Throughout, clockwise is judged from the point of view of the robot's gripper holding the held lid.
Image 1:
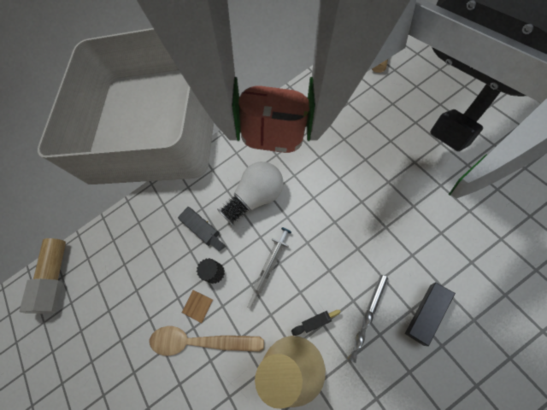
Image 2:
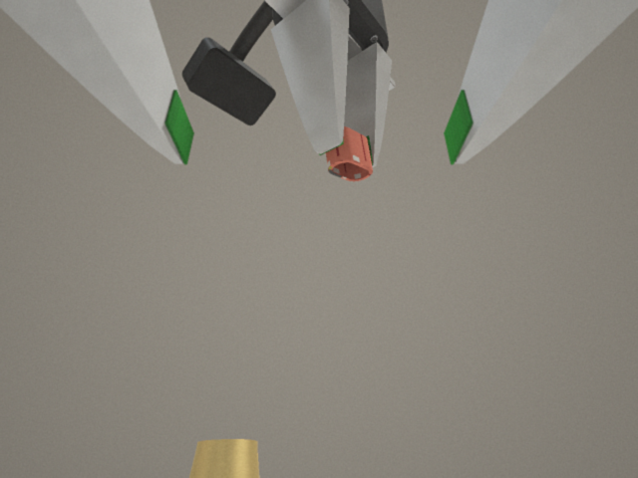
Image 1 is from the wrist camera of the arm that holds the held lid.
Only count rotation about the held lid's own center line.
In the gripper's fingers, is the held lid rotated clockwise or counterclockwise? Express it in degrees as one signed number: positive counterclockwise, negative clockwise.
-7

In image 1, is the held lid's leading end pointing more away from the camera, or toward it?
Away

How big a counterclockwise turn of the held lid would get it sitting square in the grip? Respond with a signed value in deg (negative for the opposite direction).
7
